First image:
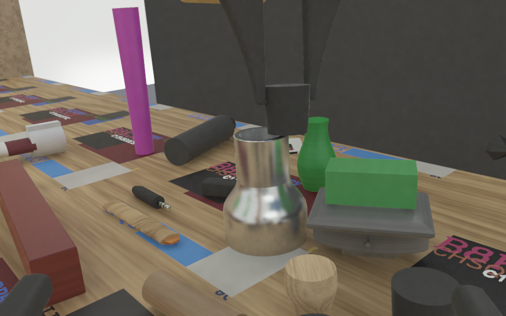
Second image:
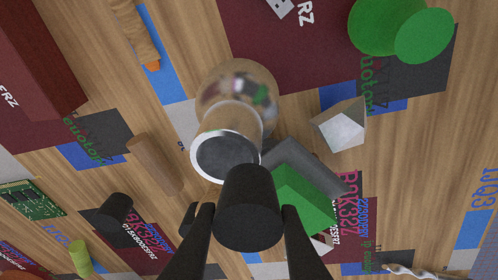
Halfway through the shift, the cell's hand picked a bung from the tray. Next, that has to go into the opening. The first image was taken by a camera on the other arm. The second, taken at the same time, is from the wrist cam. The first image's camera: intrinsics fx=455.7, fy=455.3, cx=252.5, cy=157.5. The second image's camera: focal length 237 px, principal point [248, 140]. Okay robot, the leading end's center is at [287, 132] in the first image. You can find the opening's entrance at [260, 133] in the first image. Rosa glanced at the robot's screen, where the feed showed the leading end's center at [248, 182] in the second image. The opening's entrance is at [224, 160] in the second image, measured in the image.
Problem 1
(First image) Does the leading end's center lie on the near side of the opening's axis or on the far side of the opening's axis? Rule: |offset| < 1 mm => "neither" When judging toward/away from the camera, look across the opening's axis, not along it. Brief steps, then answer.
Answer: The first image: leading end at [287, 132], opening at [260, 133]
The second image: leading end at [248, 182], opening at [224, 160]
Let g be the gap along the axis, d the offset away from the first image's camera, and s the offset to the right in the first image
s ≈ 14.0 mm
In the first image it looks -0.2 mm out along the axis: 0.96 g + 0.26 d - 0.01 s = -0.2
In the second image it looks 7.0 mm out along the axis: 0.66 g - 0.73 d + 0.18 s = 7.0
Solving: g = 1.3 mm, d = -5.0 mm
=> near side

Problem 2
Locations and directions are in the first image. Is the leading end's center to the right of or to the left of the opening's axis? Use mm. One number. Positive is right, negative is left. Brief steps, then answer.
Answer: Leading end at [287, 132], opening at [260, 133]
Gap along the axis ≈ 1.3 mm
Pushed straight in, it lands at [287, 134]
Its miss has a component of 26.6 px right
Scale that way ≈ 1.9 px/mm
Offset = 26.6 / 1.9 = 14.0 mm
=> +14.0

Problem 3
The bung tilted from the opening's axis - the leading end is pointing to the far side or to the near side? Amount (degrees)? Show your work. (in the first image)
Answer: If it were straight, the bung would be seen about 75° from end-on
It's seen about 81° from end-on
Its back end leans 81 - 75 = 6° to the far side, so its leading end points to the near side
=> near side, 6°
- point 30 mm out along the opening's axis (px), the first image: [257, 77]
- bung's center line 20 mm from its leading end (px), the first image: [286, 93]
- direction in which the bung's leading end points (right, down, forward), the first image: [0.04, 0.98, 0.21]
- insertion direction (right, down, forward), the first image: [0.06, 0.95, 0.31]
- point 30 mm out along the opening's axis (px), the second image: [208, 223]
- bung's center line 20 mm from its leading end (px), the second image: [248, 219]
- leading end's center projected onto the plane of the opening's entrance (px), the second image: [249, 180]

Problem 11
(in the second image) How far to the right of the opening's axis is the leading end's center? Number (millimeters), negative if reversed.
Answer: +11.7
